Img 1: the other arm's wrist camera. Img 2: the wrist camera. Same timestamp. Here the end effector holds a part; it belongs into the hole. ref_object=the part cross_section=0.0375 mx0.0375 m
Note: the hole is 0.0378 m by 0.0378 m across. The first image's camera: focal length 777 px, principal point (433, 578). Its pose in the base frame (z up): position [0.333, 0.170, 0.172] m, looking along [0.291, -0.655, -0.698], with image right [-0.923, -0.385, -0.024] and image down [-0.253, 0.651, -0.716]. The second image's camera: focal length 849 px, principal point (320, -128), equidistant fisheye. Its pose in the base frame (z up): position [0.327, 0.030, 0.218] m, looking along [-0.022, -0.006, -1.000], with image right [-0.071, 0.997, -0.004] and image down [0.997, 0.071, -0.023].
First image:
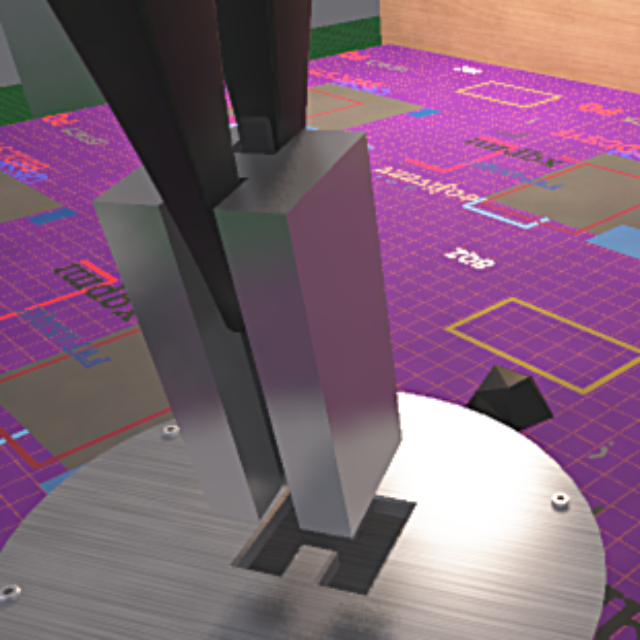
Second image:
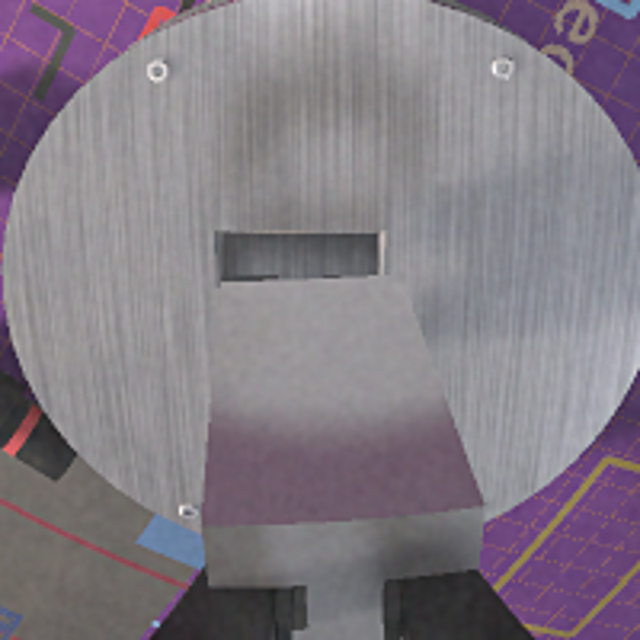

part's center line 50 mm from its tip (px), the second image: (331, 502)
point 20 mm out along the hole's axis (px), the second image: (298, 346)
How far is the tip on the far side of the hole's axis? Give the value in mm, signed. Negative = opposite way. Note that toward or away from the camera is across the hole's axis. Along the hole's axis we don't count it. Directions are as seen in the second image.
0.3
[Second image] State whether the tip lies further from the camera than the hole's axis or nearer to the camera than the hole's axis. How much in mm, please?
further, 0.3 mm
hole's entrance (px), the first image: (327, 532)
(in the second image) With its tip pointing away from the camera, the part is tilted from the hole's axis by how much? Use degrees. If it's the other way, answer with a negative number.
-1
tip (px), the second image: (313, 352)
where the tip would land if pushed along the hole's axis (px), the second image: (314, 306)
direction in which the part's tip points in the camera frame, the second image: [-0.07, 0.00, 1.00]
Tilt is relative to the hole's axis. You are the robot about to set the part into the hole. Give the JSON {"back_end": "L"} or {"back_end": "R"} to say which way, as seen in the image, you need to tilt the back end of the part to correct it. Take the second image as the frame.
{"back_end": "L"}
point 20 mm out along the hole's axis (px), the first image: (318, 474)
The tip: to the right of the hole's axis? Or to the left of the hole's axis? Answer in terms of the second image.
right
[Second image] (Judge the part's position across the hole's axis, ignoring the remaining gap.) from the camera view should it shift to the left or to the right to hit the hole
to the left
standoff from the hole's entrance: 22.1 mm
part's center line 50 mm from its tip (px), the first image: (266, 290)
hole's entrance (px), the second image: (300, 305)
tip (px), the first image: (310, 475)
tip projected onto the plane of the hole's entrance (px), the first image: (321, 540)
